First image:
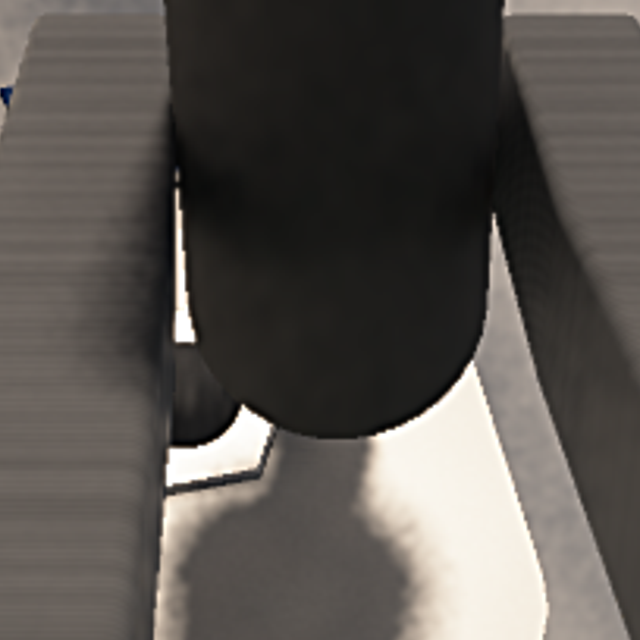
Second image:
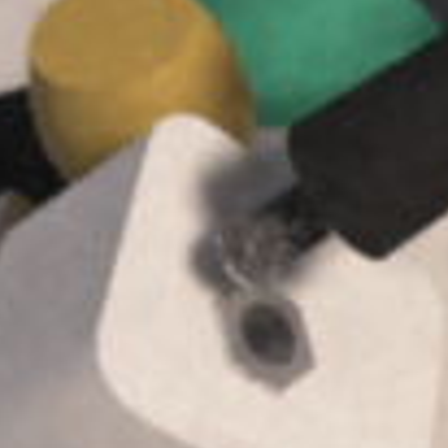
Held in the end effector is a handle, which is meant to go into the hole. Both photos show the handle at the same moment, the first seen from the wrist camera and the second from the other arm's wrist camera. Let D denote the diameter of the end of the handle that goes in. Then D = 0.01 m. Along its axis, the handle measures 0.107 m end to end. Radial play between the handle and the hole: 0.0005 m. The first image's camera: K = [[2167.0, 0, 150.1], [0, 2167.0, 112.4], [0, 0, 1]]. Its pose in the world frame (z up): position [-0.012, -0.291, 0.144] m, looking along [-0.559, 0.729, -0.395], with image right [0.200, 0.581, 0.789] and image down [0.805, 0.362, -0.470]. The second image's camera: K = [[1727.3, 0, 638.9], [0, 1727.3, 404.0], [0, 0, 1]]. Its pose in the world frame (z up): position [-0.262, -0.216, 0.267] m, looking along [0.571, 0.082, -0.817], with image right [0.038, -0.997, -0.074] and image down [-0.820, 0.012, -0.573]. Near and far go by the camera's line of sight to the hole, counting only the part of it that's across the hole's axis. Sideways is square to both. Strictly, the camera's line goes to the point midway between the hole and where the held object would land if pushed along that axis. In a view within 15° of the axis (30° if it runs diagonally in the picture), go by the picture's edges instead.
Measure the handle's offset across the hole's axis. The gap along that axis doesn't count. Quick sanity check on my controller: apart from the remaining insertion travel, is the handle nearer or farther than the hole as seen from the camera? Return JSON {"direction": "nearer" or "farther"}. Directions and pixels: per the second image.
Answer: {"direction": "nearer"}
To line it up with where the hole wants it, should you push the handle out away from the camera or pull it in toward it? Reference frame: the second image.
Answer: Push out
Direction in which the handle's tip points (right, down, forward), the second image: [-0.83, 0.47, 0.31]
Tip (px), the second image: (236, 259)
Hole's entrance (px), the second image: (268, 334)
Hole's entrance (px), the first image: (183, 394)
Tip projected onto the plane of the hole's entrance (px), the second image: (204, 279)
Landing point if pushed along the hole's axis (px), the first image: (331, 392)
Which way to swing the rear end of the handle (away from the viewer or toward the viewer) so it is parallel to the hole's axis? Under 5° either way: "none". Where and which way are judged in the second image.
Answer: Toward
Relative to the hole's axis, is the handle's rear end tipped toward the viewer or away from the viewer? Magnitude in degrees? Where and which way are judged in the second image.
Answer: Away, 16°
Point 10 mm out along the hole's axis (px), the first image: (184, 340)
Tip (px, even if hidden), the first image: (337, 350)
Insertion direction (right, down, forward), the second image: [-0.76, 0.35, 0.55]
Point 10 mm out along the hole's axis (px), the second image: (310, 310)
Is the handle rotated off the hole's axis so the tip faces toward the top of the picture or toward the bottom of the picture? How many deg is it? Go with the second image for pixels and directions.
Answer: Down, 2°
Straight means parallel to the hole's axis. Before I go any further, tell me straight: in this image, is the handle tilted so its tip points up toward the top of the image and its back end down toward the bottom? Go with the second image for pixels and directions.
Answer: No
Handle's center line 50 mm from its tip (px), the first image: (335, 176)
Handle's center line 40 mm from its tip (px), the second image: (446, 121)
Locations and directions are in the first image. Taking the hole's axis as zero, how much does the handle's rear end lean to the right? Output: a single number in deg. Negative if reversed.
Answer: -3
